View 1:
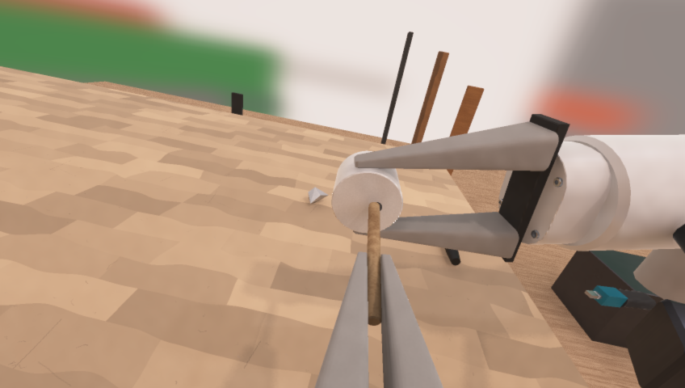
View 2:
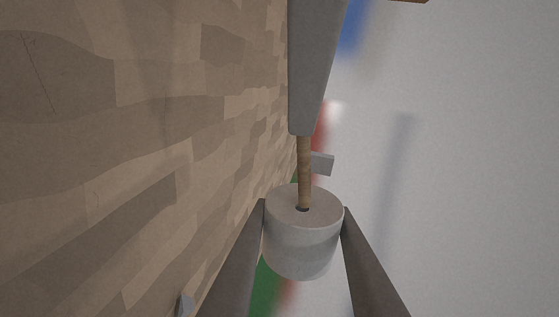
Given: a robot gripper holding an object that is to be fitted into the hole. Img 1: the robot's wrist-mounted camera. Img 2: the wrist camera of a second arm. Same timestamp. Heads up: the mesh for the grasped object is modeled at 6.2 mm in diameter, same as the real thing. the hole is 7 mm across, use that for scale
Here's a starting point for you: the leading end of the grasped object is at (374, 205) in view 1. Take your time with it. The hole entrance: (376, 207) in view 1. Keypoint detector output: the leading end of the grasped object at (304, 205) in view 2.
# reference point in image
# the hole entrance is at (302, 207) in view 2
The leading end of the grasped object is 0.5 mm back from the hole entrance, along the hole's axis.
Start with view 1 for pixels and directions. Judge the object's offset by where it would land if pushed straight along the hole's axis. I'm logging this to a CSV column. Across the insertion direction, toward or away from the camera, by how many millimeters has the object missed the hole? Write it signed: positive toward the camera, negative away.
1
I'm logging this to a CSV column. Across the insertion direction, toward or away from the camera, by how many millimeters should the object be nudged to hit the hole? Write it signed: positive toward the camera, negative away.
-1
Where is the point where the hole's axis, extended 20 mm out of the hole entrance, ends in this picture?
(377, 228)
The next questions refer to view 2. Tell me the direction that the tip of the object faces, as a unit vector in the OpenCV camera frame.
[0.06, 0.93, 0.37]
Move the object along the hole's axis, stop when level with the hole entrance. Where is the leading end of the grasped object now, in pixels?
(304, 206)
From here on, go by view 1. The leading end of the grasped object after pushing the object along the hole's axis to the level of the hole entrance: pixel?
(374, 205)
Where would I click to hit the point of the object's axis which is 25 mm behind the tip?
(373, 238)
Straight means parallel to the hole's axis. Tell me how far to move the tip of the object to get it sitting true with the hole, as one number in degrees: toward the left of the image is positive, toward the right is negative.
2.0°
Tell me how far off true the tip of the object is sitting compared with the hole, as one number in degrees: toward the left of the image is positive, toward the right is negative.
-2.0°
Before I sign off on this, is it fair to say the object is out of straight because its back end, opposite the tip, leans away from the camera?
Yes
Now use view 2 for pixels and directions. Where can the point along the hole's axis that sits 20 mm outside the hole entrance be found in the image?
(307, 171)
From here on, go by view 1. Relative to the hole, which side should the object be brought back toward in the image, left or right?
Right
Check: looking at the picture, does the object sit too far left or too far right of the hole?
Too far left
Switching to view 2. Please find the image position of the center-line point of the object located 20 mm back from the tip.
(304, 168)
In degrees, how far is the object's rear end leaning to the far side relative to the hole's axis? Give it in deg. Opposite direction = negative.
0.0
